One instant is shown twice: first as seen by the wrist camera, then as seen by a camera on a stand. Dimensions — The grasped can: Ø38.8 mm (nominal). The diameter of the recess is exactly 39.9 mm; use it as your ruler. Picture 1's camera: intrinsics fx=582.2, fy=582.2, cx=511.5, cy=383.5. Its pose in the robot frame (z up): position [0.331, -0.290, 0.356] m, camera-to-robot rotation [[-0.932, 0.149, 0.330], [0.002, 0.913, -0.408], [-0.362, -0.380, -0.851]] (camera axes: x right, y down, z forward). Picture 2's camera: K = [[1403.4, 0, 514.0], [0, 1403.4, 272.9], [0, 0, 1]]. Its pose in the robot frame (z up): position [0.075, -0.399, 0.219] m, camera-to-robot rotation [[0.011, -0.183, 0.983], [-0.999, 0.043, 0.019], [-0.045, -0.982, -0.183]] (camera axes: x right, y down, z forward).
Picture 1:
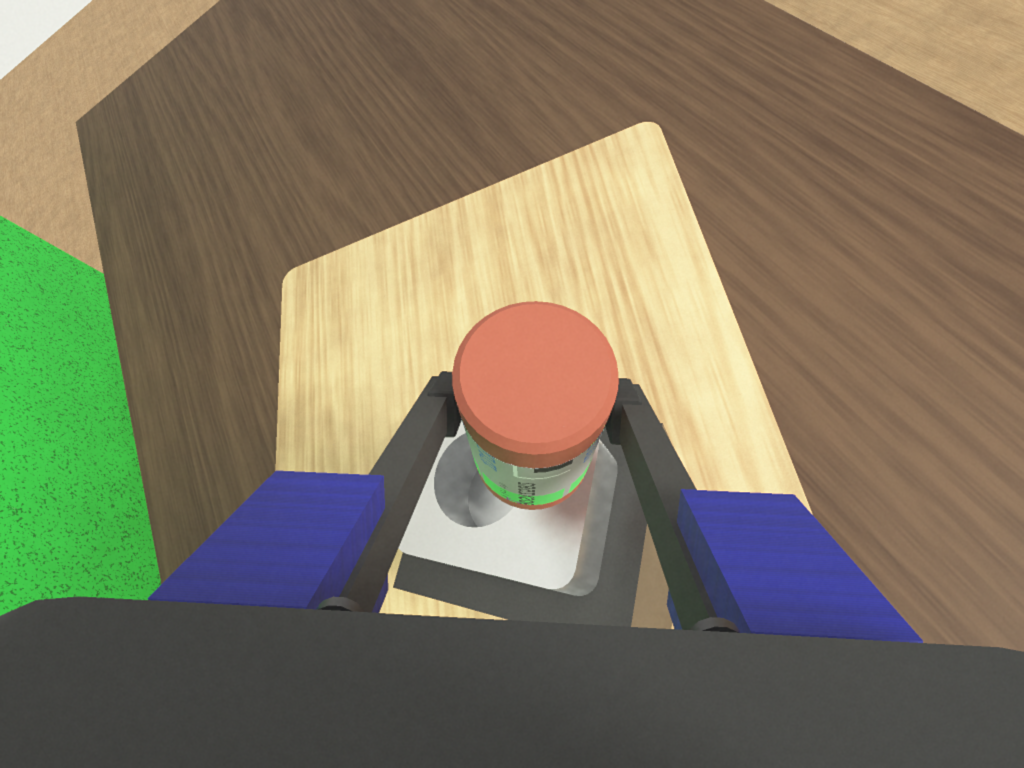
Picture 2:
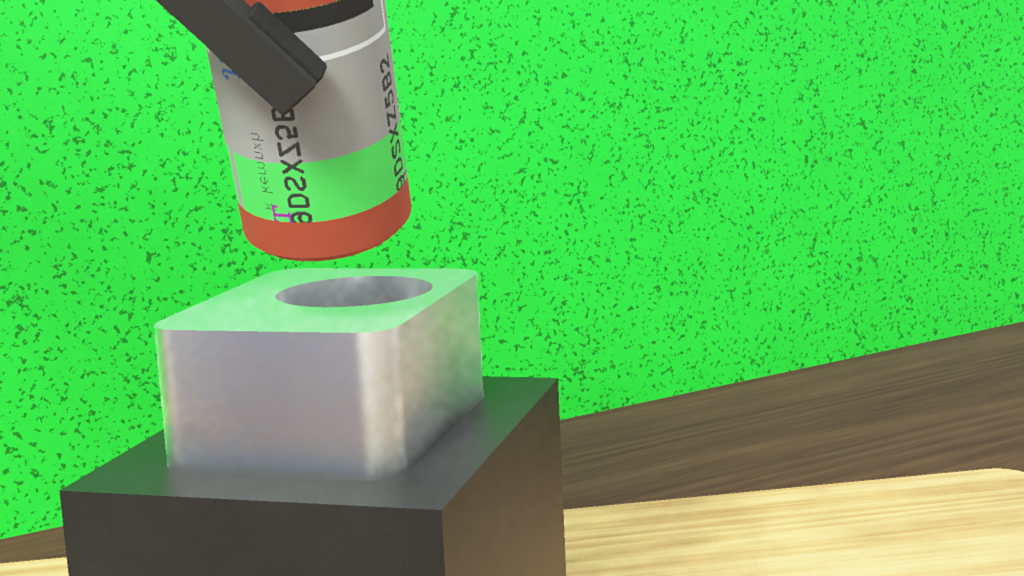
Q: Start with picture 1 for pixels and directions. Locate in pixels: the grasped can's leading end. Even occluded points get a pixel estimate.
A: (531, 454)

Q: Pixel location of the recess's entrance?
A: (478, 476)

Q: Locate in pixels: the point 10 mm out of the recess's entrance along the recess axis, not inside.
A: (467, 469)

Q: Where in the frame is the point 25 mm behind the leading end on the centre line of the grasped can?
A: (532, 432)

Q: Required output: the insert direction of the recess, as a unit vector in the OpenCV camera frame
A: [0.36, 0.38, 0.85]

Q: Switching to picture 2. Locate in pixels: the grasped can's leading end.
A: (328, 223)

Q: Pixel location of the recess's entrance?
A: (354, 290)

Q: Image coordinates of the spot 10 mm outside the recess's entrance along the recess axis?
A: (351, 252)

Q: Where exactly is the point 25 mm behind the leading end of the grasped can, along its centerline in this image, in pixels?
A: (312, 124)

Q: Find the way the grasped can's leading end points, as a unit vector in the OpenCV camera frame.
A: [0.08, 0.86, 0.51]

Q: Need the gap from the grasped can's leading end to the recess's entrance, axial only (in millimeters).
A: 22

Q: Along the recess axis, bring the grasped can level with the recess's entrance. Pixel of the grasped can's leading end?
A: (335, 315)

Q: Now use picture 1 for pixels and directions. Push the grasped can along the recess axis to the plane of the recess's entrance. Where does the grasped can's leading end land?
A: (551, 470)

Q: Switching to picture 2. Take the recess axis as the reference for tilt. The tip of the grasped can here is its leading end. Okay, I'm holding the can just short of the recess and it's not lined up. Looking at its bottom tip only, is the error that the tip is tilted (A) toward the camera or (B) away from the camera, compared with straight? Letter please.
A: B

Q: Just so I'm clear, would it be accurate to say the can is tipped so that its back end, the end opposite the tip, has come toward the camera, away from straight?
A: Yes

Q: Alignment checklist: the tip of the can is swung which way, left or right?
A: right

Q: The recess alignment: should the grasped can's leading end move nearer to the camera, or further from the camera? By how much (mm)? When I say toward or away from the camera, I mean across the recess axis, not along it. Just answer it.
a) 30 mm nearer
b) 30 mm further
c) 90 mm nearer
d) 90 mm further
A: b
